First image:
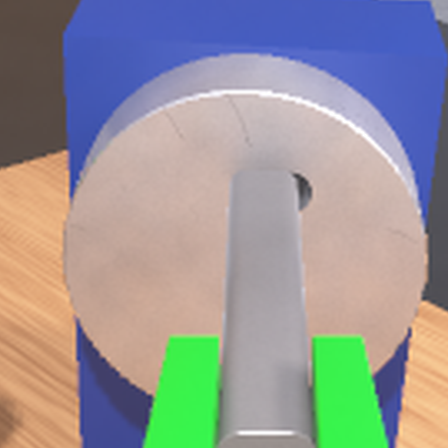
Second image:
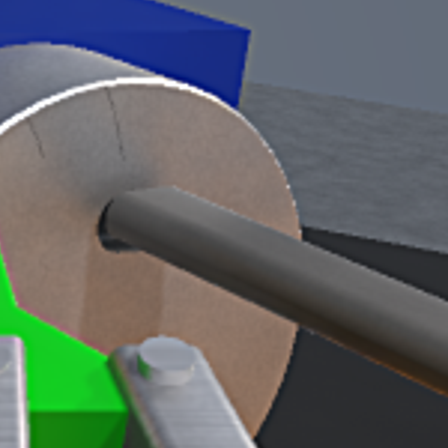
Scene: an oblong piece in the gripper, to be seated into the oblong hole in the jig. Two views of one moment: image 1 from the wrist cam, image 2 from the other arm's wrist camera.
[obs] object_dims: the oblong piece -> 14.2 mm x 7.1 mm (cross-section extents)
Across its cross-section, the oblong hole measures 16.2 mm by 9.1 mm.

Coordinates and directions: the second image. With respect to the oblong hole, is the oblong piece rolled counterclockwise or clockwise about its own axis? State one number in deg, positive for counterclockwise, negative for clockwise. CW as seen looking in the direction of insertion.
3
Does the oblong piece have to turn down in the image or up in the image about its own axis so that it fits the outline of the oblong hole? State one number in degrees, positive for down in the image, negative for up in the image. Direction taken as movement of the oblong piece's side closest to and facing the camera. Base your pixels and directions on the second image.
-3
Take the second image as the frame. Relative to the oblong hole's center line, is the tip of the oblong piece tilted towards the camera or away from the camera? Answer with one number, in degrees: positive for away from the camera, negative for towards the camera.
-1
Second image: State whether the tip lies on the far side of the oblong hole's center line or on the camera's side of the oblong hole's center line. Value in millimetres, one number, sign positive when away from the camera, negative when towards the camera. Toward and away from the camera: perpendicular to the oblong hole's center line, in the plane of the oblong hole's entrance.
-3.0
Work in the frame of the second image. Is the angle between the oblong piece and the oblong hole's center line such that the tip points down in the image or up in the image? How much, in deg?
down, 1°
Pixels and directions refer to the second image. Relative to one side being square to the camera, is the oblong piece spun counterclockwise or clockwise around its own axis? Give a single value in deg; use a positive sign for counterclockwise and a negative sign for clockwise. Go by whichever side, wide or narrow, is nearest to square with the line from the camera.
25
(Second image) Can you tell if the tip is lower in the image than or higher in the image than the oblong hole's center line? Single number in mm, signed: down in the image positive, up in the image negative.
-1.4
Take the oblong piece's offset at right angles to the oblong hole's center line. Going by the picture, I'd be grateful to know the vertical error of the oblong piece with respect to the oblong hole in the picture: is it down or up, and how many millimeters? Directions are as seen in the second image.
Up, 1.4 mm
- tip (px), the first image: [263, 185]
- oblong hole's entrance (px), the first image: [273, 192]
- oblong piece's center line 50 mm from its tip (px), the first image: [264, 303]
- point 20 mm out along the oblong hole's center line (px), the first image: [271, 234]
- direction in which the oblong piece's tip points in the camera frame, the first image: [-0.01, -0.56, 0.83]
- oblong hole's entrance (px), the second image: [142, 221]
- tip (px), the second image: [143, 211]
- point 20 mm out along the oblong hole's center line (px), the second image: [235, 266]
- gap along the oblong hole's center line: 2.4 mm
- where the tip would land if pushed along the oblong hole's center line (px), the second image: [133, 206]
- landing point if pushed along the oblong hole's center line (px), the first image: [263, 180]
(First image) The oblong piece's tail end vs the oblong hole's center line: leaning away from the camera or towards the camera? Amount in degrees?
0°
